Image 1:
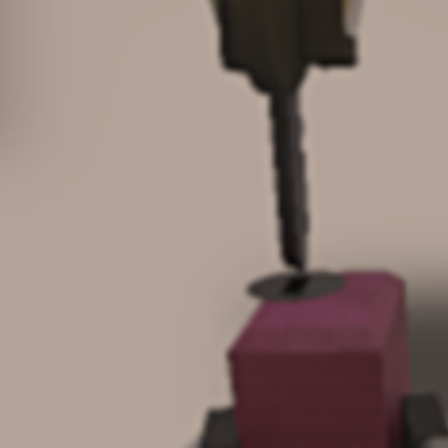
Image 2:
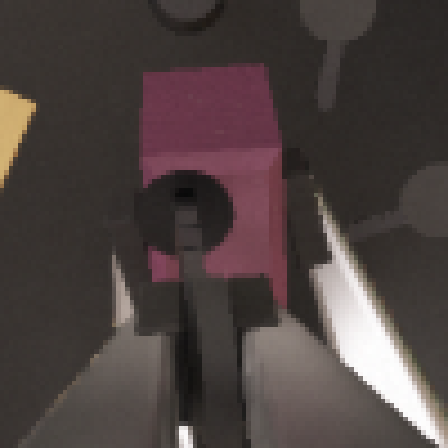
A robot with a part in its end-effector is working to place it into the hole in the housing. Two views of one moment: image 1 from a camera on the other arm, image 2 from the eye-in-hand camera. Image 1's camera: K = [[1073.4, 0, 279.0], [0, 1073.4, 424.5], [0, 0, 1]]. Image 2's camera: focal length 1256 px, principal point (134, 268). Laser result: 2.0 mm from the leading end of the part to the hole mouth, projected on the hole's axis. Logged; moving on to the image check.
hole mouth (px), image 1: (296, 285)
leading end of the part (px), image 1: (297, 265)
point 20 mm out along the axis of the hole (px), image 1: (281, 132)
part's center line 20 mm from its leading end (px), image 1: (287, 117)
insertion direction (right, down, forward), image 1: [0.10, 0.90, 0.43]
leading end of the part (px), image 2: (183, 206)
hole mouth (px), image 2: (184, 214)
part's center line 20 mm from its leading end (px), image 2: (197, 301)
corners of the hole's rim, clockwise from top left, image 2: (171, 189), (194, 188), (197, 239), (175, 240)
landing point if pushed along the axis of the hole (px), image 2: (183, 199)
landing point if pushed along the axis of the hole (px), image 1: (298, 279)

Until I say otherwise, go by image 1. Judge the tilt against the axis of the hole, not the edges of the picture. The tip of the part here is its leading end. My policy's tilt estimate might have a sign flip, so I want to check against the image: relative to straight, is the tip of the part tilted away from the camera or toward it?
The tip is tilted away from the camera.

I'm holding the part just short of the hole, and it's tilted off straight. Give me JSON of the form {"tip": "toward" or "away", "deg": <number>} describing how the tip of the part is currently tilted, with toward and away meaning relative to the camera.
{"tip": "away", "deg": 8}

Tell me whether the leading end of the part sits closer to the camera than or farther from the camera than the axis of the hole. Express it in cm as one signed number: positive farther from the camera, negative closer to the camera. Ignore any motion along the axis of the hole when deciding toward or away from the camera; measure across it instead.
0.2

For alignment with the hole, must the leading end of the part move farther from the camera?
no

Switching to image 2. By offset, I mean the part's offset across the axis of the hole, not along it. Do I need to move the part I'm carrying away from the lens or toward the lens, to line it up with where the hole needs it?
I need to move it away from the lens.

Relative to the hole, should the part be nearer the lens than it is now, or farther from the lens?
Farther
